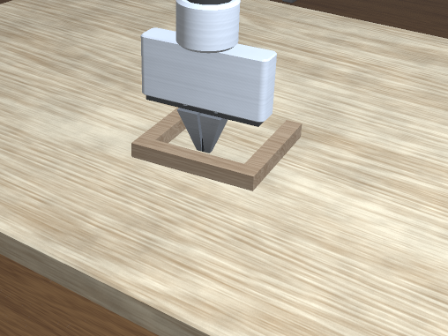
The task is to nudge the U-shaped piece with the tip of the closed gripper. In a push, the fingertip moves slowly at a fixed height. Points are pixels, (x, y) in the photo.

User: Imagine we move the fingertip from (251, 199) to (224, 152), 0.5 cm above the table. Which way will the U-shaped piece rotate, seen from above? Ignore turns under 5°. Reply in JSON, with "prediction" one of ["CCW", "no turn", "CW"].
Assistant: {"prediction": "CCW"}
